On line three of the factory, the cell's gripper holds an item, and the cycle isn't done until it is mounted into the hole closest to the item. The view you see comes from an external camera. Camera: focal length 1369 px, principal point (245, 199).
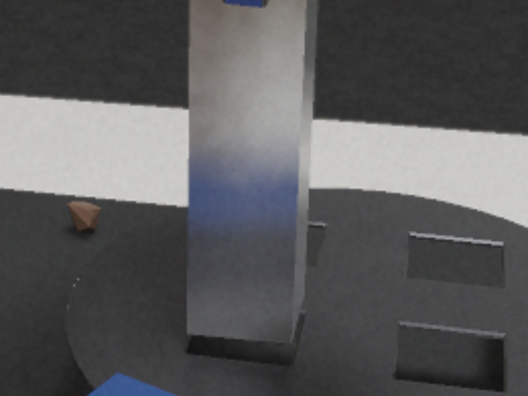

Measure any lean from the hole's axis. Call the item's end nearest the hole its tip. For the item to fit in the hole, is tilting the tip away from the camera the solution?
Yes

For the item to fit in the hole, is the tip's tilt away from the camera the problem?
No

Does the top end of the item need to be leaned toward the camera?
Yes
